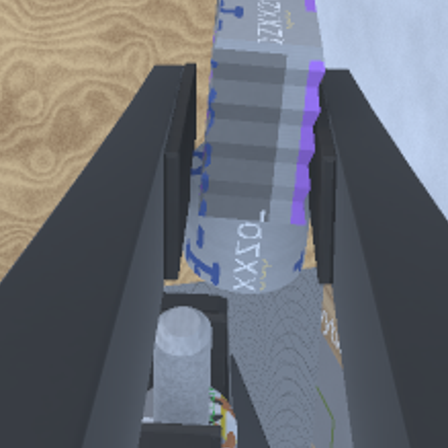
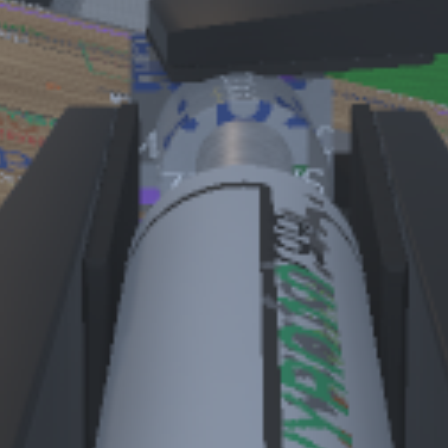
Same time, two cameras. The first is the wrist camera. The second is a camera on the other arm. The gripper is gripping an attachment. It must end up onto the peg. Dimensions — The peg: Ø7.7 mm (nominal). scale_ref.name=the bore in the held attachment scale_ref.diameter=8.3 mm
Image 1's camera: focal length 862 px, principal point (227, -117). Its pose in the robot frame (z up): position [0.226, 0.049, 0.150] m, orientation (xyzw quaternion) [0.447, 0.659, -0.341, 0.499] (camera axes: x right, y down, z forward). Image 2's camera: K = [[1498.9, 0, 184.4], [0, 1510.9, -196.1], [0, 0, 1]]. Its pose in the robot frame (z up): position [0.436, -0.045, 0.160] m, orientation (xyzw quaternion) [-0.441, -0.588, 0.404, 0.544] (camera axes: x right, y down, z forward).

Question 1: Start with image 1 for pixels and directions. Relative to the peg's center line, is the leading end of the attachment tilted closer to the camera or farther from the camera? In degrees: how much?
5 degrees closer

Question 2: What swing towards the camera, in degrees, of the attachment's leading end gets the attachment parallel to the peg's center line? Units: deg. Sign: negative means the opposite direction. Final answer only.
-5

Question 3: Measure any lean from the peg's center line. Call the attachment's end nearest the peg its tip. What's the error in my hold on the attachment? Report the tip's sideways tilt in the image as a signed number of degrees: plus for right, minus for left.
-3°

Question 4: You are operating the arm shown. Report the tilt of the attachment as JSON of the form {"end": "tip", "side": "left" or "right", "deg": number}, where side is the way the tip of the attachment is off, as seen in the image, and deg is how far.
{"end": "tip", "side": "left", "deg": 3}

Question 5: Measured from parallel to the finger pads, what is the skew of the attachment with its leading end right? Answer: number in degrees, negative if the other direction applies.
-4

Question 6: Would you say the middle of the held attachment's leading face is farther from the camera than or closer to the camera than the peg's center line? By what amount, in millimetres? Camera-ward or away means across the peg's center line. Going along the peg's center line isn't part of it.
0.3 mm closer

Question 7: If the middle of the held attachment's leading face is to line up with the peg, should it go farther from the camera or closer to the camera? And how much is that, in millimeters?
0.3 mm farther
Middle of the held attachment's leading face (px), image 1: (243, 250)
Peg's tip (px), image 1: (182, 322)
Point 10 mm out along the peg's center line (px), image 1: (183, 263)
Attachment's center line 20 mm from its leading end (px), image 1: (258, 108)
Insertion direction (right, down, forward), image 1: [-0.03, 0.93, 0.37]
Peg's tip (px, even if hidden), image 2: (244, 159)
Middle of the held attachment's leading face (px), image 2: (245, 185)
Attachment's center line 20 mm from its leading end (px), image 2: (226, 116)
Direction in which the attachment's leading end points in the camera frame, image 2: [0.06, 0.10, -0.99]
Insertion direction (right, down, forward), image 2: [-0.04, 0.15, -0.99]
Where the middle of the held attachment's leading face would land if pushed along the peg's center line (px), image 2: (245, 249)
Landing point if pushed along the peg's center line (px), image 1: (240, 325)
